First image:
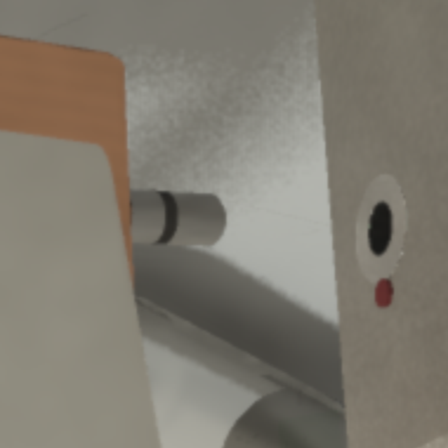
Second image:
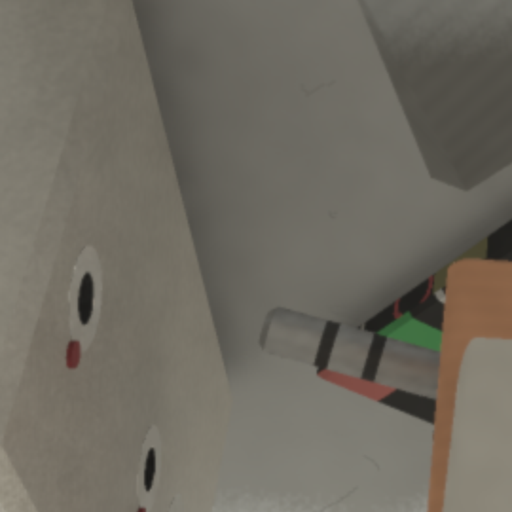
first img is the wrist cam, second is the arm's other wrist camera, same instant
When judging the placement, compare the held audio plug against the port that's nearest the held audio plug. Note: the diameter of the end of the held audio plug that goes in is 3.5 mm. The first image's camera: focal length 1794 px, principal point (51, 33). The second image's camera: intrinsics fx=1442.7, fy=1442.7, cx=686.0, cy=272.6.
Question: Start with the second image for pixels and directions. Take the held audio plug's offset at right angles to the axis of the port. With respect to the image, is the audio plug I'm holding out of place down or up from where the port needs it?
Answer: down
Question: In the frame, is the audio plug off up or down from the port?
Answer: down
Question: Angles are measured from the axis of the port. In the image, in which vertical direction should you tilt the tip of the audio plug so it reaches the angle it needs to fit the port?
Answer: Down
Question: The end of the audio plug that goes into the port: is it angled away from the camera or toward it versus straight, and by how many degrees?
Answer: Toward the camera, 4.6°
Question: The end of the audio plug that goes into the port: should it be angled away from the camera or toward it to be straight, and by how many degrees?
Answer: Away from the camera, 4.6°
